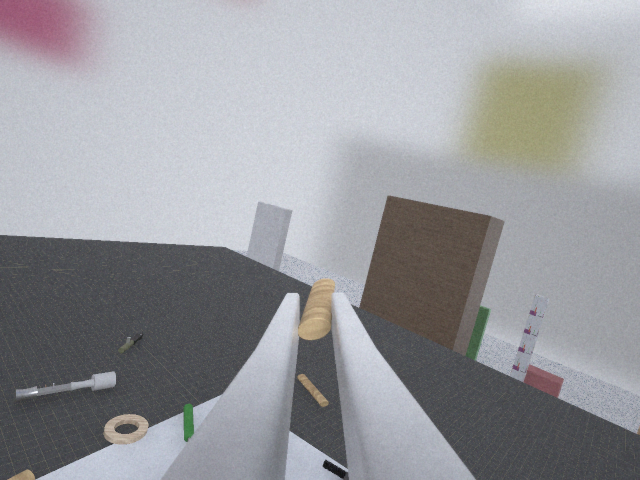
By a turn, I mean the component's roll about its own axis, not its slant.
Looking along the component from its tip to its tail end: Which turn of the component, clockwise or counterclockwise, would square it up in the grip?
Counterclockwise
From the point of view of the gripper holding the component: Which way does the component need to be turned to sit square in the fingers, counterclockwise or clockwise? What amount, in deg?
Clockwise, 17 deg
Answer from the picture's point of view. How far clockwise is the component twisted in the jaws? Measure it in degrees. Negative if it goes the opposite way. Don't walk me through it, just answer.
-17
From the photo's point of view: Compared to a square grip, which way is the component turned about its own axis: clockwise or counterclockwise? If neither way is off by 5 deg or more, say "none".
Counterclockwise
